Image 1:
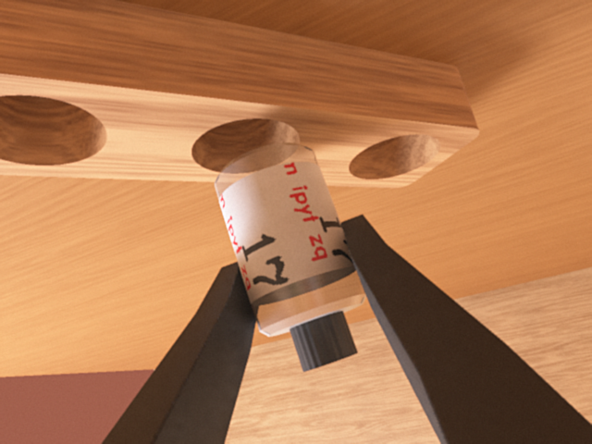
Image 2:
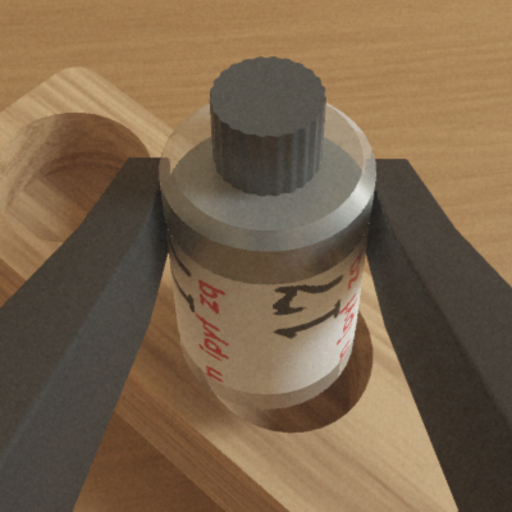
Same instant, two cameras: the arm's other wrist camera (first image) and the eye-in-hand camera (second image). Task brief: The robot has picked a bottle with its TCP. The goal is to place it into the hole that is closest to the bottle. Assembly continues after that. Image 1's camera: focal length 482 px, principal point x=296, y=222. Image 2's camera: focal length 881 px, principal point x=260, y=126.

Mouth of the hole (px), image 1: x=246, y=148
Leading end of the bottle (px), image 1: x=263, y=166
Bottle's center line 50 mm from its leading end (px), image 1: x=317, y=324
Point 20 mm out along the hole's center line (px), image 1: x=255, y=206
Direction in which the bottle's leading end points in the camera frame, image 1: [-0.32, -0.91, 0.25]
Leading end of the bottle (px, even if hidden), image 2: x=266, y=333
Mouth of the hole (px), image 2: x=286, y=344
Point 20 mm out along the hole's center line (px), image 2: x=303, y=296
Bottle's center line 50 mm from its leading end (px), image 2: x=267, y=149
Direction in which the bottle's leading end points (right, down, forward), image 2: [0.00, 0.70, 0.71]
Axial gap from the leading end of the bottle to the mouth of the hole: 0.009 m
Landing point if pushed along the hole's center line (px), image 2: x=260, y=353
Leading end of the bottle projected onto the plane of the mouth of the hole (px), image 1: x=259, y=141
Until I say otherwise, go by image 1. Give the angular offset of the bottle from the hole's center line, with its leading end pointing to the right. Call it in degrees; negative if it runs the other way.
-8.6
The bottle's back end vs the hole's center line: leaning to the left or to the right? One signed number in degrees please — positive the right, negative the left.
8.6
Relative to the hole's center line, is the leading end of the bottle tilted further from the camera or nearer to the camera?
Nearer
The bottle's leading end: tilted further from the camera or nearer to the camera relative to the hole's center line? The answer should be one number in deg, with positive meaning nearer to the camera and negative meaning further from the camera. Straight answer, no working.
3.8
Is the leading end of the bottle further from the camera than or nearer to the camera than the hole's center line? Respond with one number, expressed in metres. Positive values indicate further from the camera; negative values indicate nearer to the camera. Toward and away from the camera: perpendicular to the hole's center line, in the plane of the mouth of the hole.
-0.003
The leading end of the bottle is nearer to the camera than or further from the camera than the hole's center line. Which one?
Nearer
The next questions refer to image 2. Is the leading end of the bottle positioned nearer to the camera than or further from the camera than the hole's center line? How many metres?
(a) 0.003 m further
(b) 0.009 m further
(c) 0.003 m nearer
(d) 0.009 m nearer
c
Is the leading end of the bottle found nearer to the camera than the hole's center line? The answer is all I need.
Yes
